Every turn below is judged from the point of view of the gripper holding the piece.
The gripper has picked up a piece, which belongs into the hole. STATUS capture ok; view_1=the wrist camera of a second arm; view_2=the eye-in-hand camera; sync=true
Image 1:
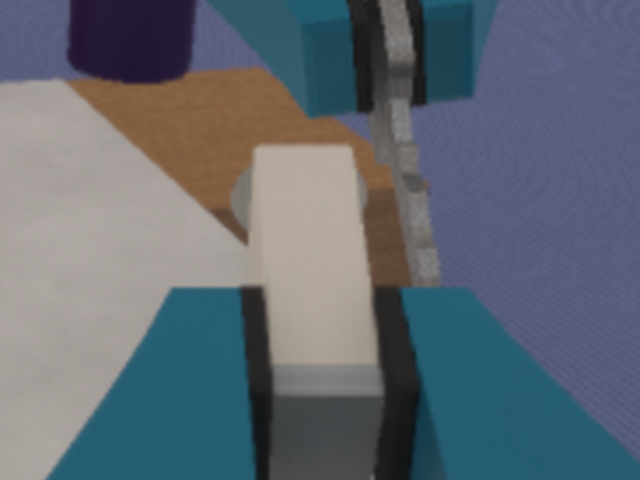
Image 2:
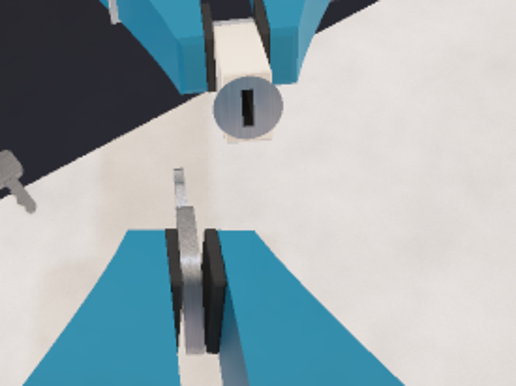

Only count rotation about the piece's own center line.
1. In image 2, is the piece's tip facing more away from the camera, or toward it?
away
